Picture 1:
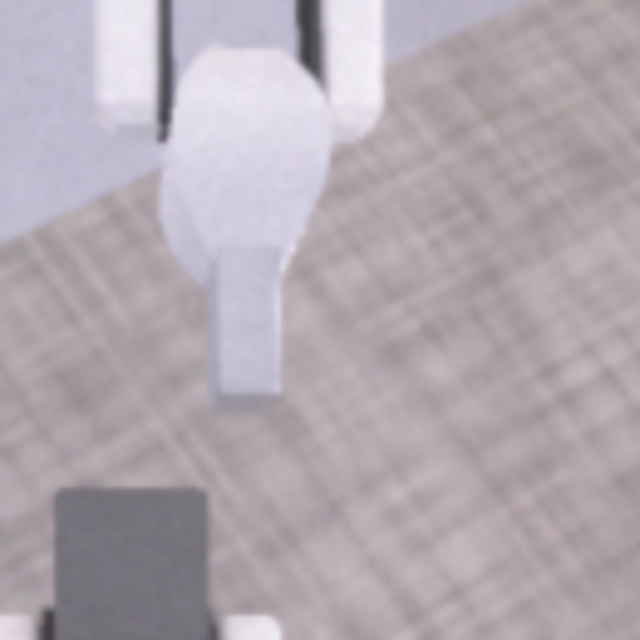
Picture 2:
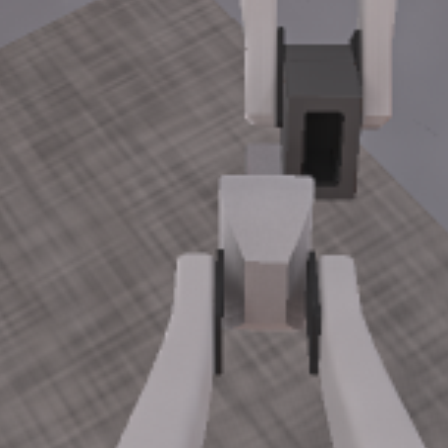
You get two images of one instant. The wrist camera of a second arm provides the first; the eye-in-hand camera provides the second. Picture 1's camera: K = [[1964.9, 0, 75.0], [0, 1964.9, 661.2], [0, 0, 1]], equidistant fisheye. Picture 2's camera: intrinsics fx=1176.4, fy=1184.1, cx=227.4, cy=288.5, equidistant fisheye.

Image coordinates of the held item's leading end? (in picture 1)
x=243, y=405

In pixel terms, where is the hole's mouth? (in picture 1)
x=127, y=502

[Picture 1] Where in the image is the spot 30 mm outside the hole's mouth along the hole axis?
x=126, y=228

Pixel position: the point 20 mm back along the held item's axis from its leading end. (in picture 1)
x=241, y=225

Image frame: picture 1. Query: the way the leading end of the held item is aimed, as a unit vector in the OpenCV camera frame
[0.00, 1.00, -0.03]

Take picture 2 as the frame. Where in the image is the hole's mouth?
x=322, y=149

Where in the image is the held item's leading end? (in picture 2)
x=262, y=177

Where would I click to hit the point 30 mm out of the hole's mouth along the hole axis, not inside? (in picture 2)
x=331, y=230

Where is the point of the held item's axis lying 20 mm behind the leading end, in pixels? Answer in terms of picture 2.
x=264, y=233

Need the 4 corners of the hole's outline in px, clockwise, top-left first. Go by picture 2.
x=306, y=113, x=341, y=114, x=336, y=183, x=303, y=183

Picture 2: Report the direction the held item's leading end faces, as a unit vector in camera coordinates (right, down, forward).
[0.01, -0.60, 0.80]

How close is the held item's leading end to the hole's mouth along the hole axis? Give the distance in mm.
11 mm

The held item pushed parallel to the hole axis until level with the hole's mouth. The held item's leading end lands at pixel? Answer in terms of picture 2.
x=262, y=150

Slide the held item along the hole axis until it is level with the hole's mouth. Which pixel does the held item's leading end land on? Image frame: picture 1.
x=244, y=502

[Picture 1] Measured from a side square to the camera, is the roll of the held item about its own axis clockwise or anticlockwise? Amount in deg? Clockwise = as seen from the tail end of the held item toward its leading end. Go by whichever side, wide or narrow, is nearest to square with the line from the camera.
5 degrees anticlockwise

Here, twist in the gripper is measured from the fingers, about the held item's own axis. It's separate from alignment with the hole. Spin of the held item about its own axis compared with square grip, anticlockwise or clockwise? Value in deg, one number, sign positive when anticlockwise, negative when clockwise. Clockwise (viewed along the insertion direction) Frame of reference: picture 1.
0

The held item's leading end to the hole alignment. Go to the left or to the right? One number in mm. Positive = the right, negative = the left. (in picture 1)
-12

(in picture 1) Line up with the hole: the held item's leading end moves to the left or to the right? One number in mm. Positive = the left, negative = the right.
12

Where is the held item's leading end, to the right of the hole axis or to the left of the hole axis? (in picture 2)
left
